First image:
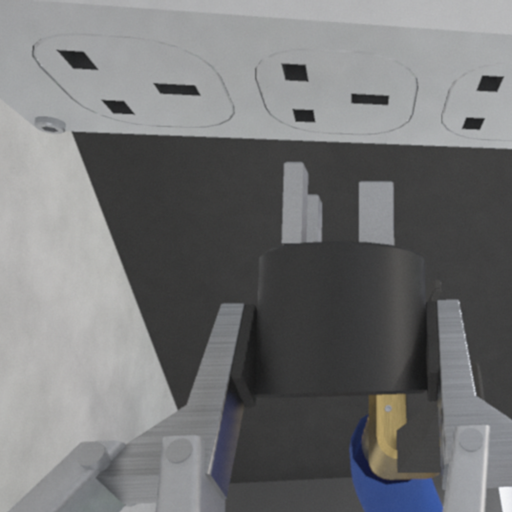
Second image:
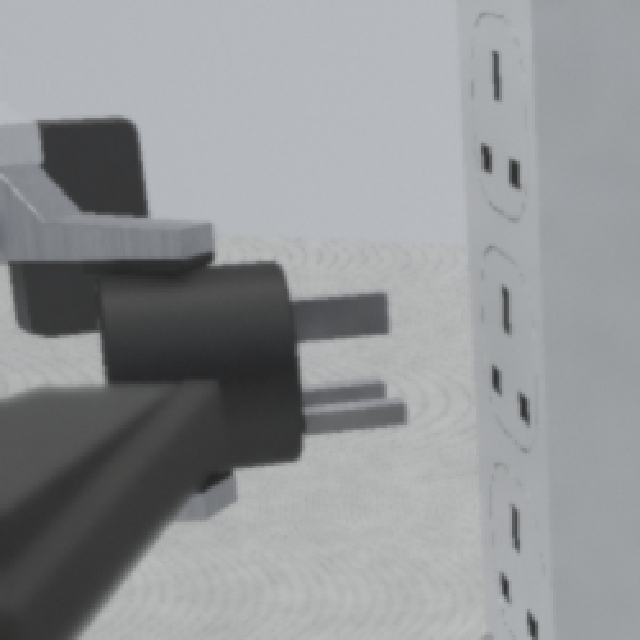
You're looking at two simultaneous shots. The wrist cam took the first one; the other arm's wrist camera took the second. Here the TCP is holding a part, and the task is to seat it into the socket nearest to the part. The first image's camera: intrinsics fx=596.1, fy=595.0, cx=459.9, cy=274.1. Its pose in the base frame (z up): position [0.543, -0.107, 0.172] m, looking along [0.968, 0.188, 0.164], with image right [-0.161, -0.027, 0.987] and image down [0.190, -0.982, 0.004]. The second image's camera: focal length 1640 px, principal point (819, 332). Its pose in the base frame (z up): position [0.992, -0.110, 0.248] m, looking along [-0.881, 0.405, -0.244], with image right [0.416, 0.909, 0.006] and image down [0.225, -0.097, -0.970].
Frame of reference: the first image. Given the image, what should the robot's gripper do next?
Twist the part 4.6° clockwise, as seen from its rear end. Shift the part 1.6 mm left. Then push it straight in.
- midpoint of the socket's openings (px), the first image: (339, 97)
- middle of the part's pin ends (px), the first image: (345, 183)
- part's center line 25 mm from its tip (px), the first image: (344, 285)
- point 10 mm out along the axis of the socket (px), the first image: (339, 135)
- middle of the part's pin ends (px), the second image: (390, 350)
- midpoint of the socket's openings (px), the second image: (507, 347)
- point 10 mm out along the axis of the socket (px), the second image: (456, 352)
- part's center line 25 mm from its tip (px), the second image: (253, 364)
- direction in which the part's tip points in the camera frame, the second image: [0.91, -0.10, 0.41]
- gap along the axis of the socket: 22.4 mm
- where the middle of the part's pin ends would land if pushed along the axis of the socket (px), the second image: (506, 339)
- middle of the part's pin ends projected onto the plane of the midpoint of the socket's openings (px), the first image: (346, 97)
